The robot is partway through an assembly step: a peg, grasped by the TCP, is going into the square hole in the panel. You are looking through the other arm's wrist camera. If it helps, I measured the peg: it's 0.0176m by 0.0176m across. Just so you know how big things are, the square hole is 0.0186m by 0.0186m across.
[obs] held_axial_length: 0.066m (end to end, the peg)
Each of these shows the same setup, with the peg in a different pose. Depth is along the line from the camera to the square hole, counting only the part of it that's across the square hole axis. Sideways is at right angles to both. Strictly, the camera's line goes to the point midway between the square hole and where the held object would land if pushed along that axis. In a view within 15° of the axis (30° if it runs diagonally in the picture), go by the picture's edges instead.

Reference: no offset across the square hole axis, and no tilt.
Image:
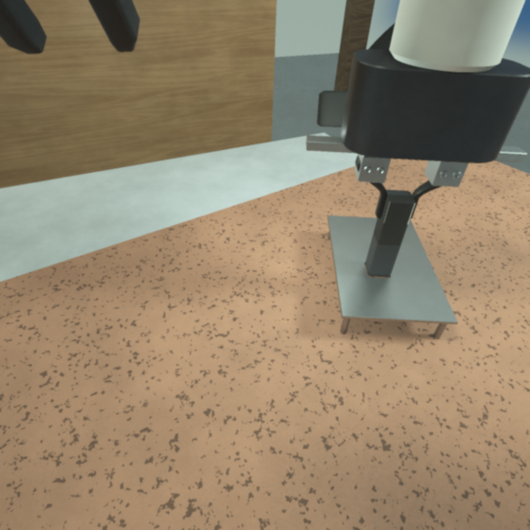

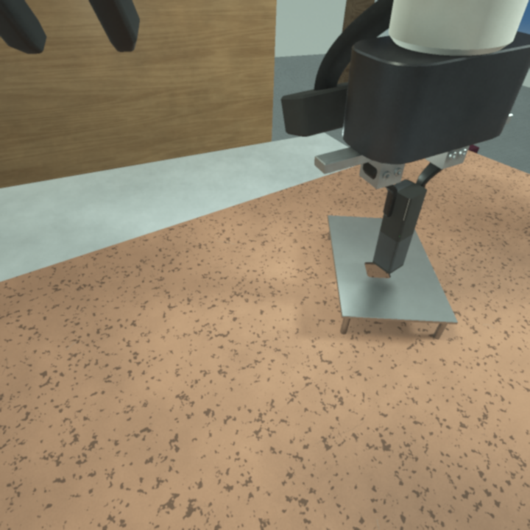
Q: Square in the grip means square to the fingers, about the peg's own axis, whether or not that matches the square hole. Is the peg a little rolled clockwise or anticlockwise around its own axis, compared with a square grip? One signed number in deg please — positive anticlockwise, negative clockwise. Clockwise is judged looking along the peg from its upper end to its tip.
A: 11.0
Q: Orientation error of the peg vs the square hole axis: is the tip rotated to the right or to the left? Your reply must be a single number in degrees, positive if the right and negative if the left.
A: 2.1
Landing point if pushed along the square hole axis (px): [384, 274]

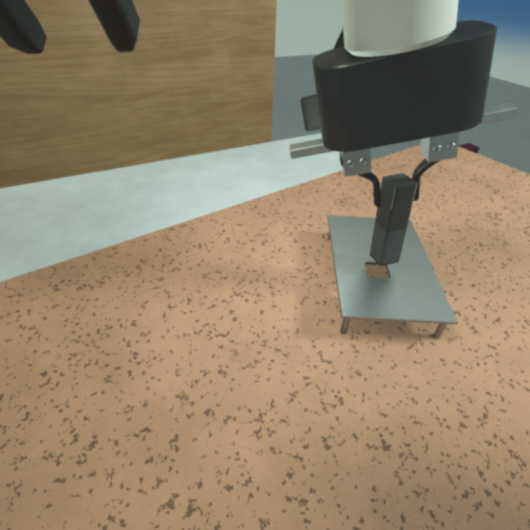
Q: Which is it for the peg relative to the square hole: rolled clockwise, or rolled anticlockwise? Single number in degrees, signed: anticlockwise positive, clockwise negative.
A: 20.6
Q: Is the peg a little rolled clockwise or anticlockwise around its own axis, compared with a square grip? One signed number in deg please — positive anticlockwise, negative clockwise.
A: 21.0
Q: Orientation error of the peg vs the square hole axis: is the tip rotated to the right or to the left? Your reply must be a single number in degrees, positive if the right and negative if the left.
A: 4.8
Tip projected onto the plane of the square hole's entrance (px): [381, 267]

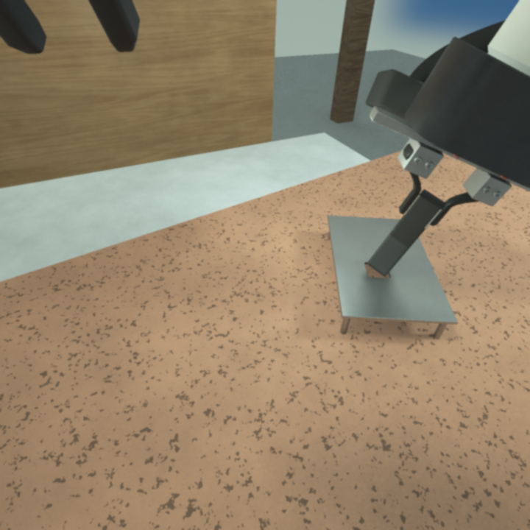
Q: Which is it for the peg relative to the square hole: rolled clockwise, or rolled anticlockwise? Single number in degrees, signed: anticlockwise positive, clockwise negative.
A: -31.5
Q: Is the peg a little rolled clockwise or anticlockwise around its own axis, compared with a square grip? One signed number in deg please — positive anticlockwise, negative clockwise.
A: -31.5
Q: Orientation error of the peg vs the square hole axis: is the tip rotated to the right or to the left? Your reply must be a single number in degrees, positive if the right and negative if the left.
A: -18.2
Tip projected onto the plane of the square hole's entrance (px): [377, 269]

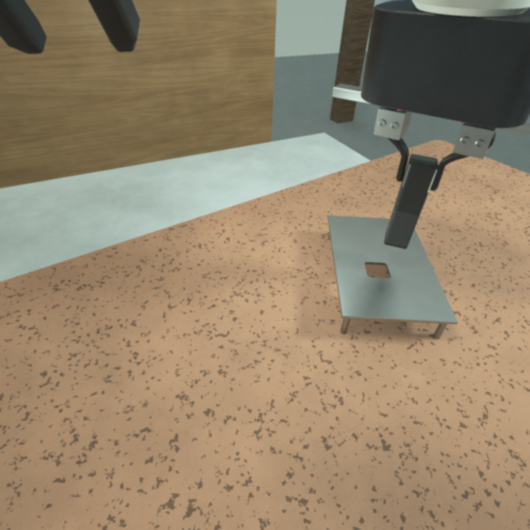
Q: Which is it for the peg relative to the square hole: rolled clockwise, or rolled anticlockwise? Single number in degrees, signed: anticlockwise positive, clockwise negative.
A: -16.3
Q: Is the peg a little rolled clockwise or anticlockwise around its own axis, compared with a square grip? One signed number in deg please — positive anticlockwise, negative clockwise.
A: 14.9
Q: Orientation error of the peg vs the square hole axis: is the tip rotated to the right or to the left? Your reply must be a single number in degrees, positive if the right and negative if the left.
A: -0.9
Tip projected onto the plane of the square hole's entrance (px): [388, 262]

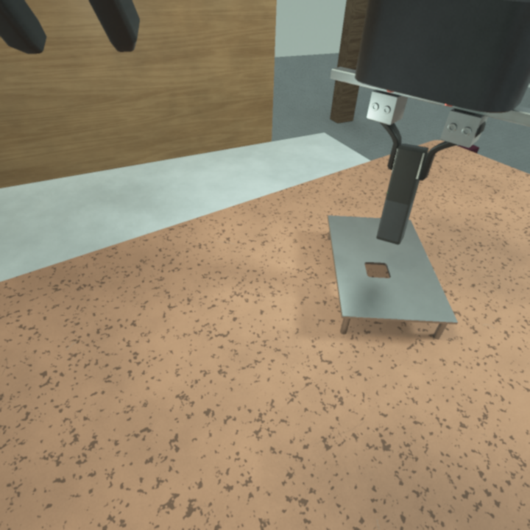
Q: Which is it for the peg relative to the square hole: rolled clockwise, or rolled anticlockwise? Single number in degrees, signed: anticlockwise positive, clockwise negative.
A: -27.6
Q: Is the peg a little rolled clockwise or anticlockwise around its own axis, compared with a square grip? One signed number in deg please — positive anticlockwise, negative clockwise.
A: 10.5
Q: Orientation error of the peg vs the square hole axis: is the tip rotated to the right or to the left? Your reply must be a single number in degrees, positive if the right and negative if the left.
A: 2.5
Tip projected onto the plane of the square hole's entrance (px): [380, 267]

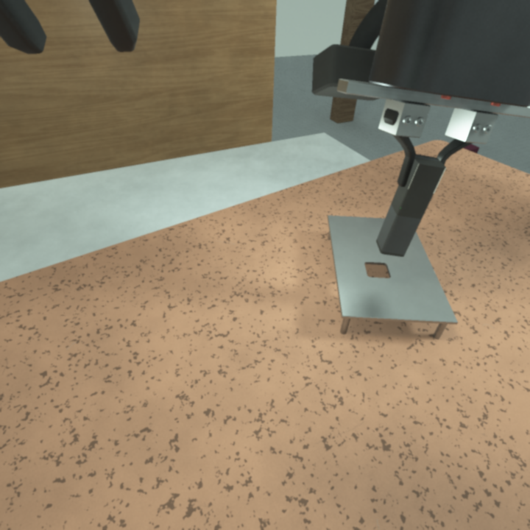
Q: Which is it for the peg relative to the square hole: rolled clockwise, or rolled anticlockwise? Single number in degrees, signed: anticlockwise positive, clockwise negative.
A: 0.9
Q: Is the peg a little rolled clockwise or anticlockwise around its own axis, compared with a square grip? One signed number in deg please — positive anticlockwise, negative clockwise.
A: -17.4
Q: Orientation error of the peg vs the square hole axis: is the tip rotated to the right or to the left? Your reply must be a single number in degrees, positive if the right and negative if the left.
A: -5.0
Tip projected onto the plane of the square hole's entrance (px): [379, 279]

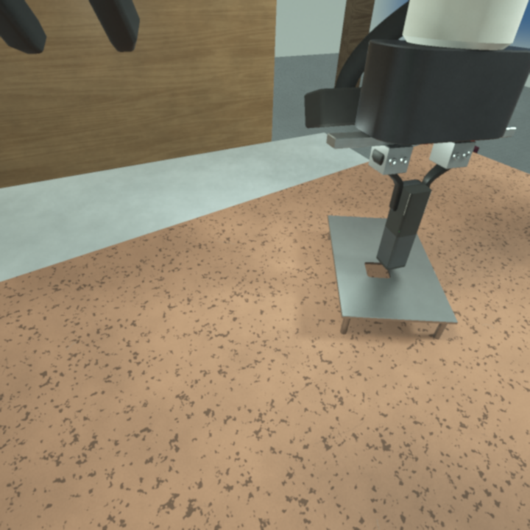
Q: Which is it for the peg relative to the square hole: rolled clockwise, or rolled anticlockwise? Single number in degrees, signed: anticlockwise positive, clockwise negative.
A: 20.4
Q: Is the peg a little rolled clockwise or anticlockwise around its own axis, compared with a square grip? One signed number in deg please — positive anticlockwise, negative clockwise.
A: 0.0
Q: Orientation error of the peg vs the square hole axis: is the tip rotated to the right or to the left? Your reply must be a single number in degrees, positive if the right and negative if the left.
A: 0.8
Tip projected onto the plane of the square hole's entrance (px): [388, 268]
